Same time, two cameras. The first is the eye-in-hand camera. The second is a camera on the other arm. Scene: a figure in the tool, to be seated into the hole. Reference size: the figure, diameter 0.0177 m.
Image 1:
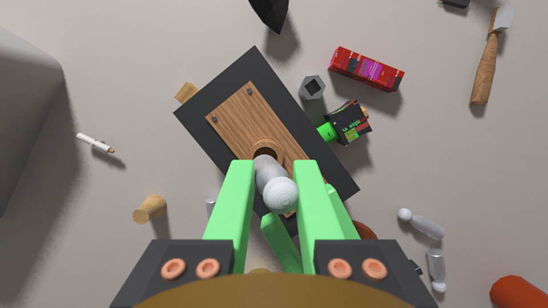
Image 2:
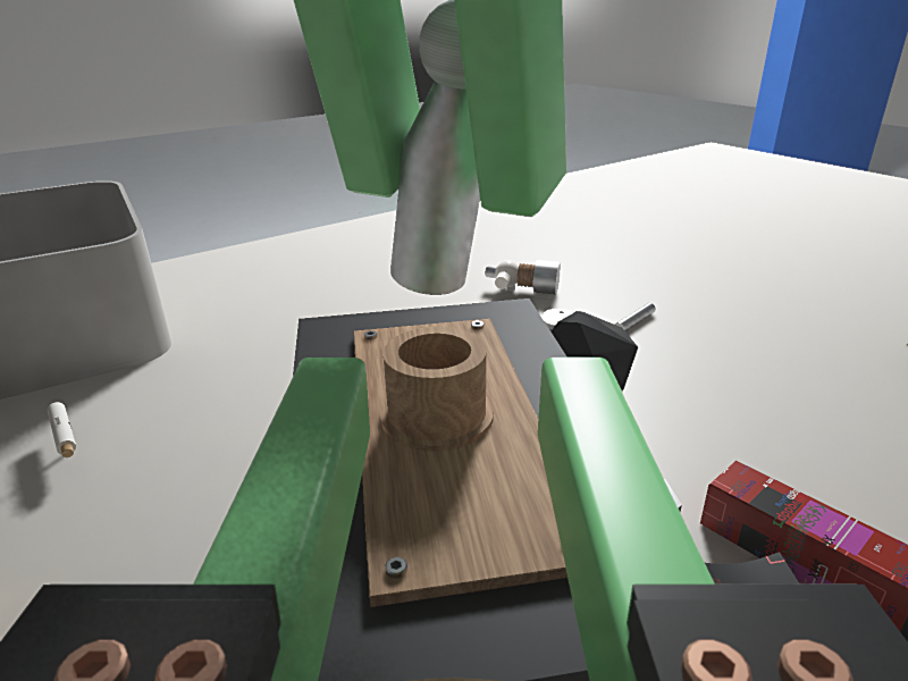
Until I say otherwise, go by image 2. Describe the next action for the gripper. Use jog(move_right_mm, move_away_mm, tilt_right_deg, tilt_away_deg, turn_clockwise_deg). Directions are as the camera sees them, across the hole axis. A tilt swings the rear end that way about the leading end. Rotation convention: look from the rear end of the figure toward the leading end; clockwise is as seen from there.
jog(0.9, 1.5, -9, 6, 0)

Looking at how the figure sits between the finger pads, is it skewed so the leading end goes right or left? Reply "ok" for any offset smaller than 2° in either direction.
left
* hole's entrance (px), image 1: (265, 159)
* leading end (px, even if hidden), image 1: (264, 167)
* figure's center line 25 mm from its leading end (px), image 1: (270, 178)
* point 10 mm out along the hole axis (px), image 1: (264, 161)
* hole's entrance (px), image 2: (434, 350)
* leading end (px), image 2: (427, 276)
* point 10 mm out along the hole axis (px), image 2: (433, 314)
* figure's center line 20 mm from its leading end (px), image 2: (439, 195)
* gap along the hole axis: 20.7 mm
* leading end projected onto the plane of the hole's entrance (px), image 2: (431, 353)
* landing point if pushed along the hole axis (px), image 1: (265, 161)
